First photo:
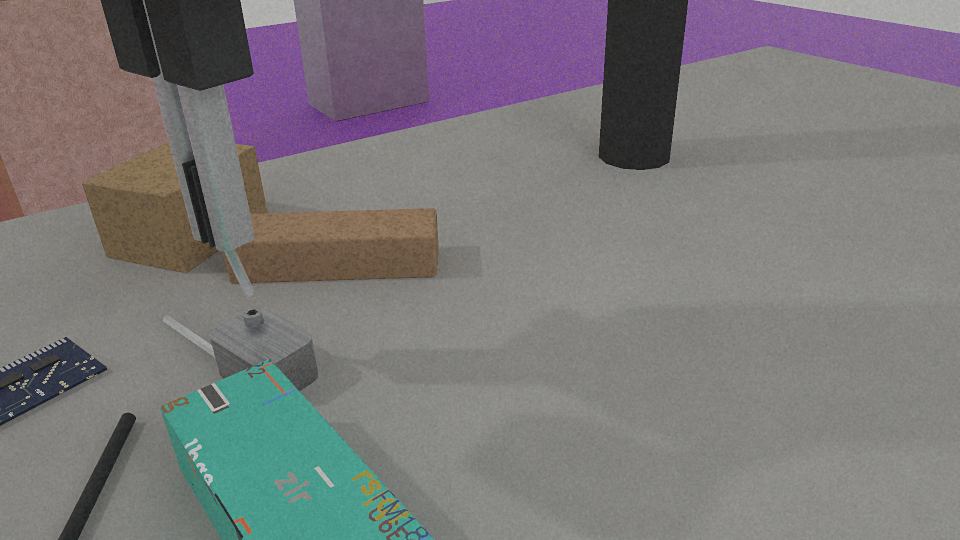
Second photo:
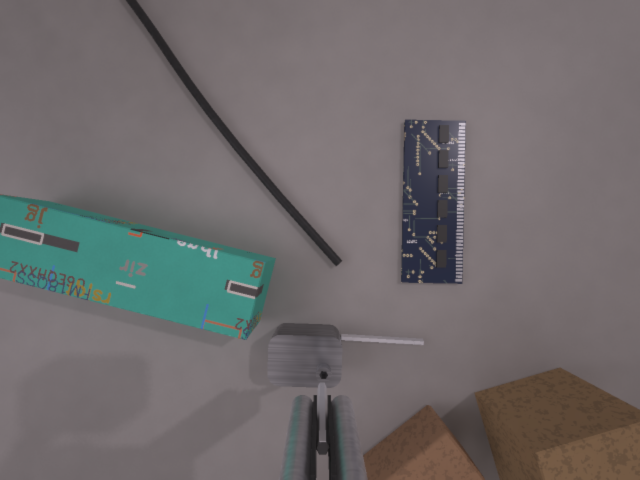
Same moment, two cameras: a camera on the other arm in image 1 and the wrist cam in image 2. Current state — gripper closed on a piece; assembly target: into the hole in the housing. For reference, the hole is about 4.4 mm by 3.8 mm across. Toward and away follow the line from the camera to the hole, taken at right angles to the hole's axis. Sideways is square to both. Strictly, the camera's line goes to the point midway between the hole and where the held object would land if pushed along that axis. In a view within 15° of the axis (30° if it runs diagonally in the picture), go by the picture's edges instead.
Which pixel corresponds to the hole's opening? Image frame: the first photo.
(252, 312)
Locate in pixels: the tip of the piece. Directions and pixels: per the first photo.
(250, 293)
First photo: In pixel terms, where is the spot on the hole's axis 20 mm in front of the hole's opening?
(242, 268)
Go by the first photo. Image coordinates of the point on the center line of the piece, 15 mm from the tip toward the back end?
(236, 264)
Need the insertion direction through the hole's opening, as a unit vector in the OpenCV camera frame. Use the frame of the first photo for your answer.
[0.02, 0.86, 0.51]
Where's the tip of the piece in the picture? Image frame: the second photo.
(322, 386)
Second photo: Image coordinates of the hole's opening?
(323, 375)
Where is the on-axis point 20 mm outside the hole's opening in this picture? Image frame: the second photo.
(324, 401)
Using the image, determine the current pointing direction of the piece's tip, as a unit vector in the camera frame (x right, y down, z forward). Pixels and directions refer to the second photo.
[0.00, 0.20, 0.98]
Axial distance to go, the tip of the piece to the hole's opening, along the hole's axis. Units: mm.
8.8 mm
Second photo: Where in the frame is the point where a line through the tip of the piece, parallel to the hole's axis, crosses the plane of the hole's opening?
(321, 375)
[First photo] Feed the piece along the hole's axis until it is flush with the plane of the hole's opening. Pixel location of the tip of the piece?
(254, 312)
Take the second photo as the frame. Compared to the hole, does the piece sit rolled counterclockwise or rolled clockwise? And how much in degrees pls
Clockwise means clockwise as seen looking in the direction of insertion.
Hard to tell from this view: somewhere between 4 degrees clockwise and 26 degrees counterclockwise. A closer look or another angle would help.
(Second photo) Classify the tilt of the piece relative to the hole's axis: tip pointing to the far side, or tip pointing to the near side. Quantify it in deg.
12 degrees to the far side
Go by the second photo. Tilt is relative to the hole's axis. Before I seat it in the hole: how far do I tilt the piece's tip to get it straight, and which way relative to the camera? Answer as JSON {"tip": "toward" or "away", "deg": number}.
{"tip": "toward", "deg": 12}
